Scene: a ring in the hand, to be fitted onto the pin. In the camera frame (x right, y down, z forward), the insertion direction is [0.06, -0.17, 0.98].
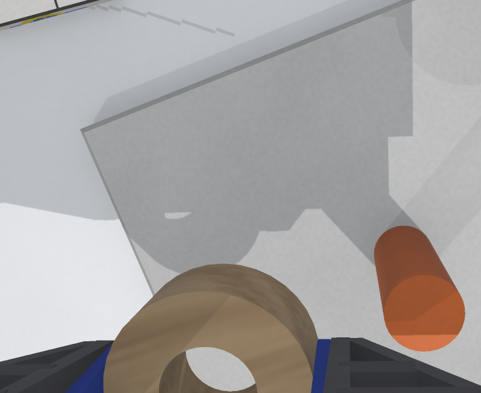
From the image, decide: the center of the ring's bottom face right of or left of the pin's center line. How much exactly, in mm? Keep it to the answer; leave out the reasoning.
left, 25.0 mm
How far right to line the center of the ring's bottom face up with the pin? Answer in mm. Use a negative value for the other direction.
25.0
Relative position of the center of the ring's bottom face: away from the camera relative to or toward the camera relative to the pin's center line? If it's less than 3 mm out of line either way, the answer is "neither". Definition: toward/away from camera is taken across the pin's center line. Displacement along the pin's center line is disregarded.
away
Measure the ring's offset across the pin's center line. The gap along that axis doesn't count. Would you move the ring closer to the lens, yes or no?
Yes
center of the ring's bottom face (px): [227, 351]
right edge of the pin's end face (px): [464, 317]
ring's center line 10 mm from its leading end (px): [209, 391]
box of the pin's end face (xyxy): [383, 275, 465, 351]
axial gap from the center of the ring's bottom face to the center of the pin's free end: 2.4 mm
